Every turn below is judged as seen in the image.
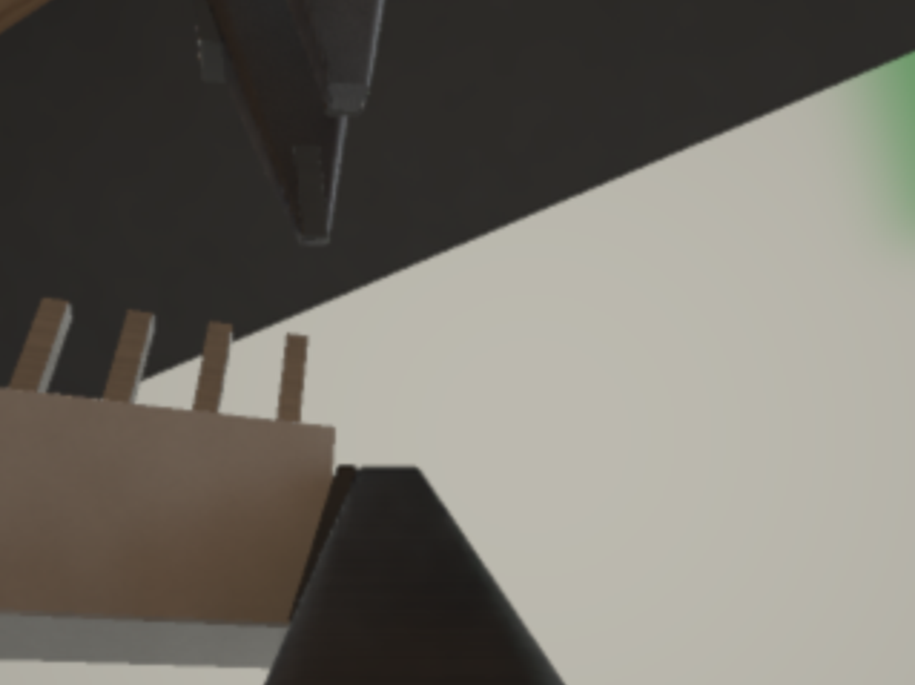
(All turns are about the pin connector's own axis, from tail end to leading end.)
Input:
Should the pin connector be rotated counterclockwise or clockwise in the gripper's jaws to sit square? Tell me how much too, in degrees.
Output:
17° counterclockwise
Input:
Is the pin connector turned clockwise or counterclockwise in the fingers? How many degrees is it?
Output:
17° clockwise
